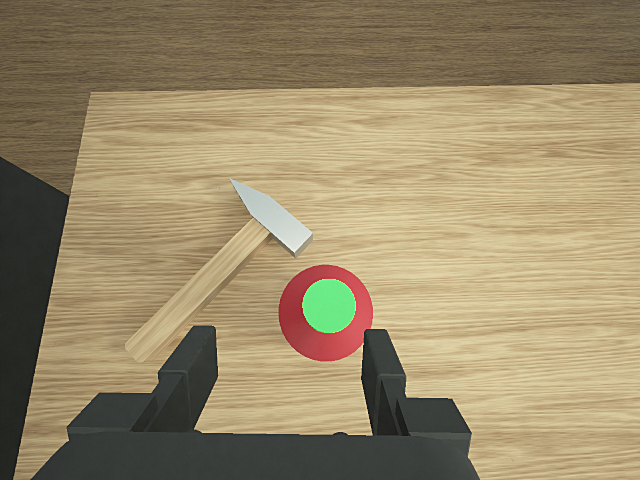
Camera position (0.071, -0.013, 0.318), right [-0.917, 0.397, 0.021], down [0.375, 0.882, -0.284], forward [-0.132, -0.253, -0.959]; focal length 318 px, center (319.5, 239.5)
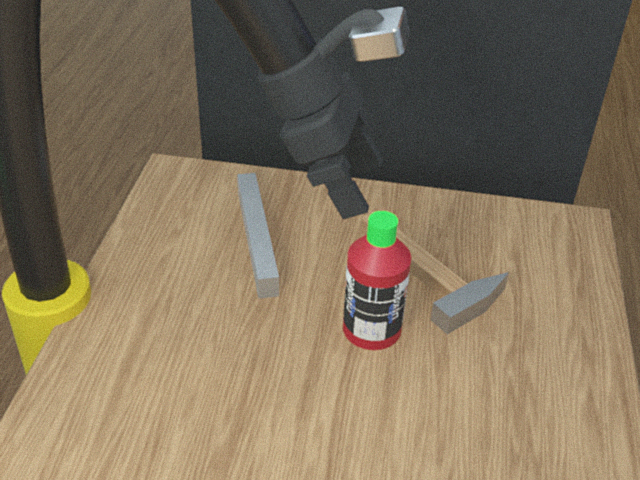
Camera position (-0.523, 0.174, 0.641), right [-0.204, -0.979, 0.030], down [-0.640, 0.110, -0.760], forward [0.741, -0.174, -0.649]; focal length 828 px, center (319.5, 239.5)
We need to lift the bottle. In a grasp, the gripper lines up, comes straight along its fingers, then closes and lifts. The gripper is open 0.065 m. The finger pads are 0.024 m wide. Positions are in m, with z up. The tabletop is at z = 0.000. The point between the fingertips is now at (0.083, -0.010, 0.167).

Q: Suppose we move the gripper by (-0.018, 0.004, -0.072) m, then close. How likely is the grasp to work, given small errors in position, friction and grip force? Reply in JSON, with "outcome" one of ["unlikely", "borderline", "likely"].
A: {"outcome": "likely"}
